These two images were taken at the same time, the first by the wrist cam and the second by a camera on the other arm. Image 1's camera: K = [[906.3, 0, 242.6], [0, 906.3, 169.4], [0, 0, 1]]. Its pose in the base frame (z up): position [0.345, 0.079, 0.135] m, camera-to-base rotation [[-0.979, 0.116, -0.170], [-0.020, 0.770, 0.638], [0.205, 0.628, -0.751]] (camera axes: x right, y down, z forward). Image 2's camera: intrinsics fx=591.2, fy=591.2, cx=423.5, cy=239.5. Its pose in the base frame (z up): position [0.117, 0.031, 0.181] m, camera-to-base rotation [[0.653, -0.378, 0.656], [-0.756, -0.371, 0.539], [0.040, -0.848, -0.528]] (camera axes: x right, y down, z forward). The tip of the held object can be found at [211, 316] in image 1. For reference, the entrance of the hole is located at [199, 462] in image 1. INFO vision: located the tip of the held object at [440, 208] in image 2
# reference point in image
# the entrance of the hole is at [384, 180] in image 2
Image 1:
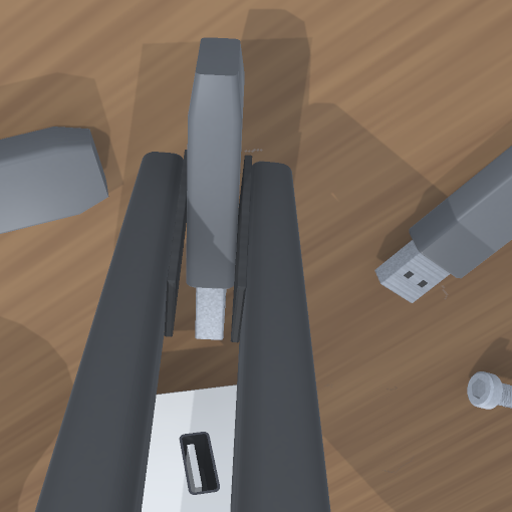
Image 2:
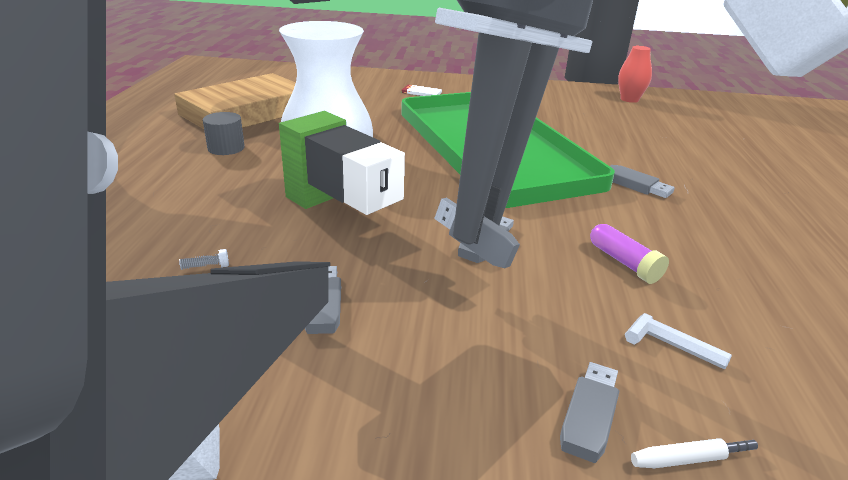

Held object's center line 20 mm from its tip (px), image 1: [214, 216]
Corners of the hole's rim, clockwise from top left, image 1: [181, 436], [206, 433], [217, 489], [191, 493]
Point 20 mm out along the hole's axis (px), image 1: [204, 399]
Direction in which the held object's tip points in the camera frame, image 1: [-0.04, 0.86, 0.51]
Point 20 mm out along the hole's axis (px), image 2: [409, 192]
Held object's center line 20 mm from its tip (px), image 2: [469, 227]
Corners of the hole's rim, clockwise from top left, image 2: [380, 171], [387, 168], [387, 189], [380, 191]
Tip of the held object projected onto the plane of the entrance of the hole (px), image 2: [384, 180]
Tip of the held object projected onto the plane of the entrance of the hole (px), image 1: [198, 462]
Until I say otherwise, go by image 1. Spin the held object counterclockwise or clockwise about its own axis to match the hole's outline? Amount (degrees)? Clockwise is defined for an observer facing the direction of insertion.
14° counterclockwise
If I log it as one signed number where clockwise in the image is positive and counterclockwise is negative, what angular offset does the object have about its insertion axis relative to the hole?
14°
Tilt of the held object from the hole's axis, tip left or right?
Right
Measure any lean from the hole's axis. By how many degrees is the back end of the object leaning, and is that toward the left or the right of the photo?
3°, toward the left.
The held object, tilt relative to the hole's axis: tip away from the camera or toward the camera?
Toward
